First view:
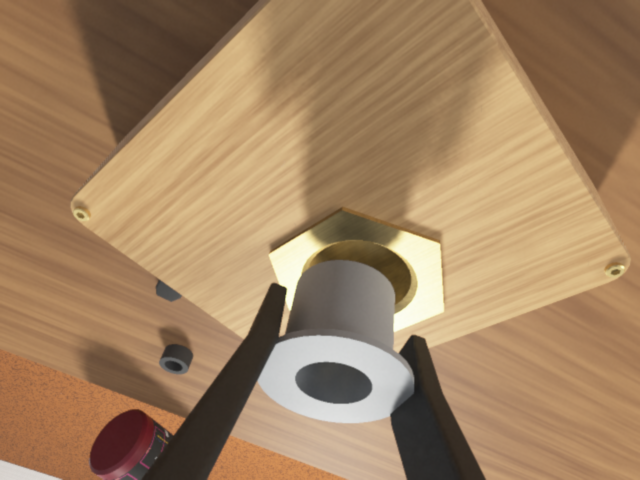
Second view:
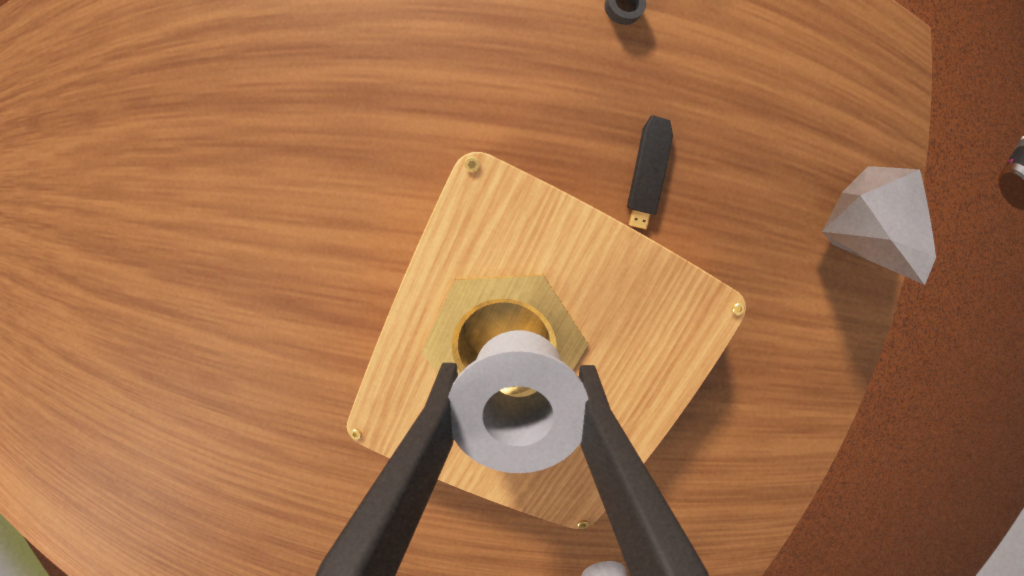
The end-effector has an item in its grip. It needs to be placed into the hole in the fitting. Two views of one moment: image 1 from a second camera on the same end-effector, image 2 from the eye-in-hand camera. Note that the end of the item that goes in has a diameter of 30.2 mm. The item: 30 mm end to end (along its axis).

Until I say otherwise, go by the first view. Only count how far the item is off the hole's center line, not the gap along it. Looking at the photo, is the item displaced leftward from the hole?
Yes
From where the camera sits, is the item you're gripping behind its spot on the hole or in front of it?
In front
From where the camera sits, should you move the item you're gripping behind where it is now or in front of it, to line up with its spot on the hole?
Behind
